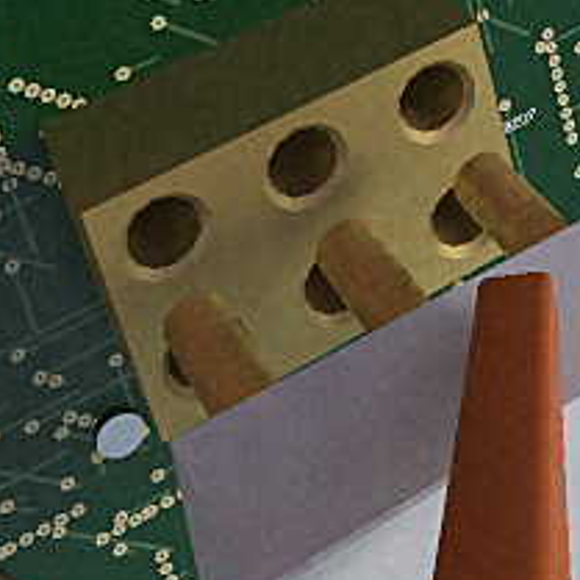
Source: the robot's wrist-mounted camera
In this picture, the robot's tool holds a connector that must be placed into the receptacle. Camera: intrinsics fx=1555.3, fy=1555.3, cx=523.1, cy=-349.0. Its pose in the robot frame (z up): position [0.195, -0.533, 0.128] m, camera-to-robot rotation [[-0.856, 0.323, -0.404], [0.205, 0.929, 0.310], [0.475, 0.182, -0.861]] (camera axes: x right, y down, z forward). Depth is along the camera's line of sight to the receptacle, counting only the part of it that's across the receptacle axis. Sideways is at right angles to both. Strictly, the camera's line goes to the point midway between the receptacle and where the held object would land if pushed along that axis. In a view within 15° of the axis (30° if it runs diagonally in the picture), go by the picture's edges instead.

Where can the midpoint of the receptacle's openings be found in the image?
[324, 227]
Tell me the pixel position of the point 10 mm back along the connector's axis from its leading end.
[416, 392]
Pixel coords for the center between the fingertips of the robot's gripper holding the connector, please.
[551, 488]
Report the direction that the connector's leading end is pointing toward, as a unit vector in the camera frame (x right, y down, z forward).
[-0.55, -0.29, 0.79]
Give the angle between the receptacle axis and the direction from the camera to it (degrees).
37°
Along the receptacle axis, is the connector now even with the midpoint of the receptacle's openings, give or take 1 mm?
No
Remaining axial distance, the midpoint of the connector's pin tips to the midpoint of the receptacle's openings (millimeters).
9.7 mm
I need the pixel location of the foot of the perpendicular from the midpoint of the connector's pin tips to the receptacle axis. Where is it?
[370, 290]
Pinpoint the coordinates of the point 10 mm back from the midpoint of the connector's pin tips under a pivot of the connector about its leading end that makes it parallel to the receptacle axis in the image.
[406, 382]
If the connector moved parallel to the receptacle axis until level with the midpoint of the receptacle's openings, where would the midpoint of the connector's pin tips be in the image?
[307, 241]
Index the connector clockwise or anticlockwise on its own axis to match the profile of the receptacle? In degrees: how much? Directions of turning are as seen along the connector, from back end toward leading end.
Anticlockwise, 5°
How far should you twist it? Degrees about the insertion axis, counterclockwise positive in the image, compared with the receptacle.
+5
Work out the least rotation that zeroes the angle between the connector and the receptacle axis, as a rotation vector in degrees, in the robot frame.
[8, 3, 0]
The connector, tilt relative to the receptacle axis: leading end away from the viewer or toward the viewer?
Toward
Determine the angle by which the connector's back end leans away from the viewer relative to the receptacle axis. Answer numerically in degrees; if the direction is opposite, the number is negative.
8
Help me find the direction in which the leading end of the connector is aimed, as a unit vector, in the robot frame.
[0.06, -0.13, -0.99]
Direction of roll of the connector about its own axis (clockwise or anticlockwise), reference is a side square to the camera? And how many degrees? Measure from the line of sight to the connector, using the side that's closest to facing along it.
Clockwise, 20°
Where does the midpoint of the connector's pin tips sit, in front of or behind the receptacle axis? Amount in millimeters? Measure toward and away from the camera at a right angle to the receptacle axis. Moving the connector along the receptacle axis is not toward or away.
Behind, 0.1 mm
